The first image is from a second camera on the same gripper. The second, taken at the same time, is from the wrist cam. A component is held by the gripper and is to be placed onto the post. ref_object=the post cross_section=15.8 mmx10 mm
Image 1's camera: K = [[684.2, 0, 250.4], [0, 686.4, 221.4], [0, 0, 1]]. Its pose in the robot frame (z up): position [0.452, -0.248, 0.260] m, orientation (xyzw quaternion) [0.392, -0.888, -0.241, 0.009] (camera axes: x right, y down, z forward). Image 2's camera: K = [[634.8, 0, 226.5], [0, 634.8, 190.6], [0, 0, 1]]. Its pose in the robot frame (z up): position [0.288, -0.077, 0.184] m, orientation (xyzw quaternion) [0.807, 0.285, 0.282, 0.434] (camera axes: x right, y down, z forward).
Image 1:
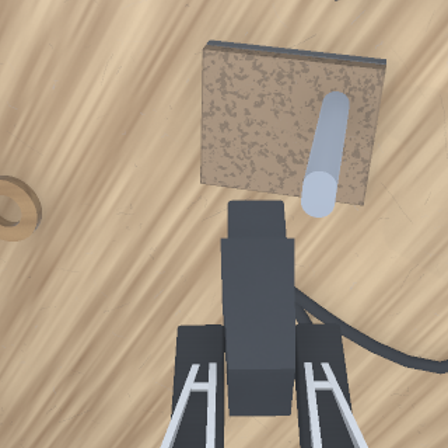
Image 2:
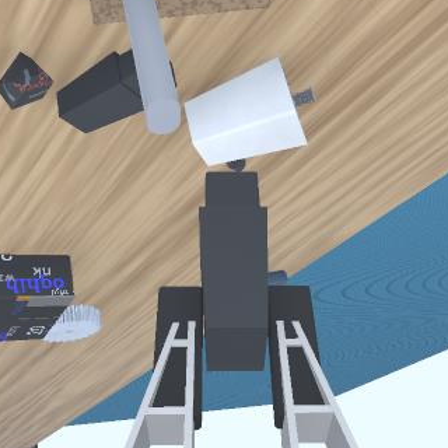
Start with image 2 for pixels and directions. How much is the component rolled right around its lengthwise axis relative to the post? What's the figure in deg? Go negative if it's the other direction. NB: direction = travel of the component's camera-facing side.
-1.4

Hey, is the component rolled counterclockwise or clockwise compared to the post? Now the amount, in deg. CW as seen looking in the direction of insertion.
1.4° counterclockwise

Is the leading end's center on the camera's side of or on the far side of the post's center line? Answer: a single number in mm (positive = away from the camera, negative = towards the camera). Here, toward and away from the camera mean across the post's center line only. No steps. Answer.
6.4

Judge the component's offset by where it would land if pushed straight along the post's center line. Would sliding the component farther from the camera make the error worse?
Yes

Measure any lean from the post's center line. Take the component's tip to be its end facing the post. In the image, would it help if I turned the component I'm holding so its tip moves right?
No

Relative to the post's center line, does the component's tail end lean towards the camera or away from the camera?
towards

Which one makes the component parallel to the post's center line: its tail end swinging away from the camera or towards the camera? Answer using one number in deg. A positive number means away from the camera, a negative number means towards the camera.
13.3

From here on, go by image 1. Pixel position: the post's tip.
[318, 194]

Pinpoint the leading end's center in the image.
[255, 228]

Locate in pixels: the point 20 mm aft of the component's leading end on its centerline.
[257, 286]

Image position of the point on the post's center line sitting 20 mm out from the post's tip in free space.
[311, 230]

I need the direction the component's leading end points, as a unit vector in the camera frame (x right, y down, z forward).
[-0.02, -0.69, 0.72]

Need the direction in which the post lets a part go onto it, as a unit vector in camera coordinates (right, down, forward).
[0.18, -0.52, 0.83]

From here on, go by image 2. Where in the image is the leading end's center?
[230, 197]

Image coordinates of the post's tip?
[163, 117]

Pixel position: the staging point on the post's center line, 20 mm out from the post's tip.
[175, 170]

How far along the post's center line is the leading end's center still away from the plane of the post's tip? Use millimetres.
28.8 mm

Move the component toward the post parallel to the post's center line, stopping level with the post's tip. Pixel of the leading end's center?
[210, 120]

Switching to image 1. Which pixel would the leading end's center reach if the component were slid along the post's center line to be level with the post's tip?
[272, 176]

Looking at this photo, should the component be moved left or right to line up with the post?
It should be moved right.

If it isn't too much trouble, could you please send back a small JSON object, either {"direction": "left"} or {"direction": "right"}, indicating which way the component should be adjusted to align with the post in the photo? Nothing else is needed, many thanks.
{"direction": "right"}

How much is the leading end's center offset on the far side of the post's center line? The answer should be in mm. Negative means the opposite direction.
-2.1
